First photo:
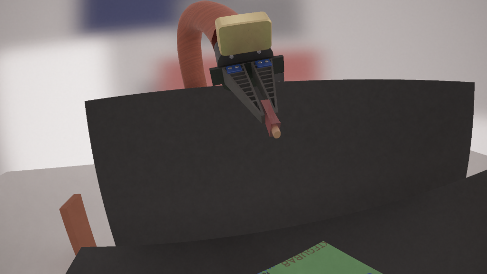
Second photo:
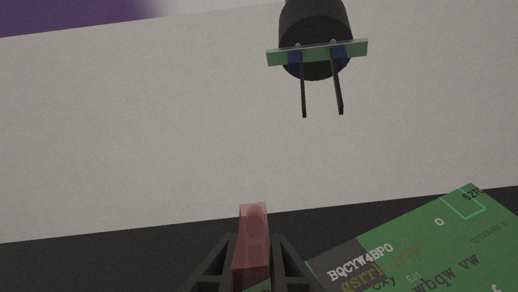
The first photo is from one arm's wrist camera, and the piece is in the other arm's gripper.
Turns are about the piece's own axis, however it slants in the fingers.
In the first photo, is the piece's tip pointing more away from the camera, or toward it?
toward
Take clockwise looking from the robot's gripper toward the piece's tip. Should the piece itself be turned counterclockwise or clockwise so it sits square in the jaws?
clockwise
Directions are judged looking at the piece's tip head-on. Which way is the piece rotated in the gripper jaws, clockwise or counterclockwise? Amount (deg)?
clockwise, 8°
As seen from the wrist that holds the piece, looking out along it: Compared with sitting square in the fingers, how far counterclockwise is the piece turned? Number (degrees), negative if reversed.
+8
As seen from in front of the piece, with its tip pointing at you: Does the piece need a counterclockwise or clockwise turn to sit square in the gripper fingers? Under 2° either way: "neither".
counterclockwise
